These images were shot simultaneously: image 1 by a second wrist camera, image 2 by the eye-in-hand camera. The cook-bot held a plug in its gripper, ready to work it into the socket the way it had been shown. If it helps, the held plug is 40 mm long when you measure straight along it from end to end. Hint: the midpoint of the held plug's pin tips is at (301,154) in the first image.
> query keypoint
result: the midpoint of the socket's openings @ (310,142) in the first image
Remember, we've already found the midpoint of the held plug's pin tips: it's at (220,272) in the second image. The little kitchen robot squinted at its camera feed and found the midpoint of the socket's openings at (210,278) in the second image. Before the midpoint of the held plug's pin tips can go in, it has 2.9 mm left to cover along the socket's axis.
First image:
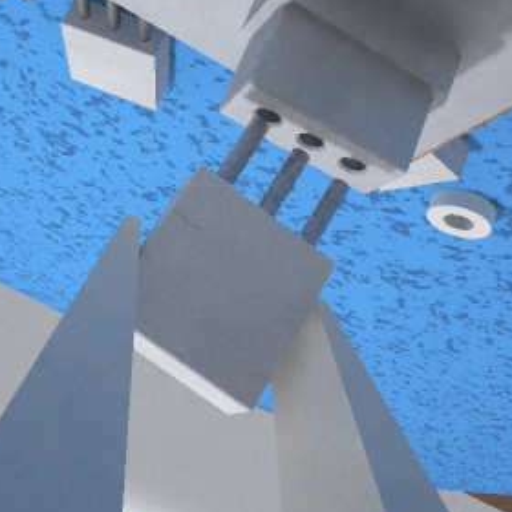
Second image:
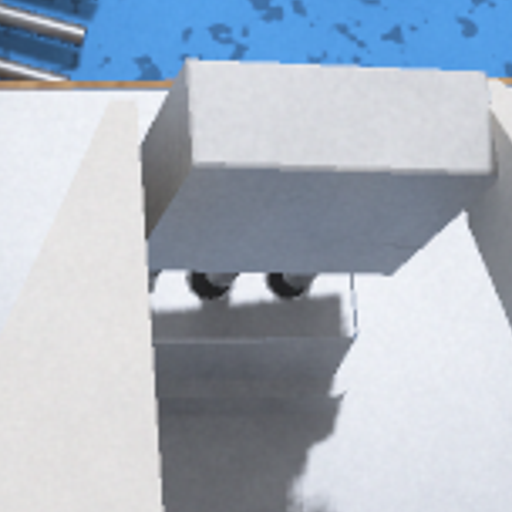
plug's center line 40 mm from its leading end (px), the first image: (169,365)
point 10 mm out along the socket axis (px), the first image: (288,195)
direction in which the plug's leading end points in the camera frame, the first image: [0.51, -0.79, 0.34]
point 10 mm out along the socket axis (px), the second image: (218,245)
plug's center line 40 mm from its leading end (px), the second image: (345,116)
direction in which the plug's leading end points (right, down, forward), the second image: [-0.18, 0.43, 0.88]
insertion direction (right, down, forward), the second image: [-0.02, 0.44, 0.90]
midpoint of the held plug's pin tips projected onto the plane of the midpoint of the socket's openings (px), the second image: (218,281)
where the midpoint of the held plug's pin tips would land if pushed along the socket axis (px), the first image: (307,139)
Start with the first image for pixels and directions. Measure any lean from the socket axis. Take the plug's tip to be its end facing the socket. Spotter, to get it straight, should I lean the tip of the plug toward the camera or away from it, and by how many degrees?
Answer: Toward the camera, 3°
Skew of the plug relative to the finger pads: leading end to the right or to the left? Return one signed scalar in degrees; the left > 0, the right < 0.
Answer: -12
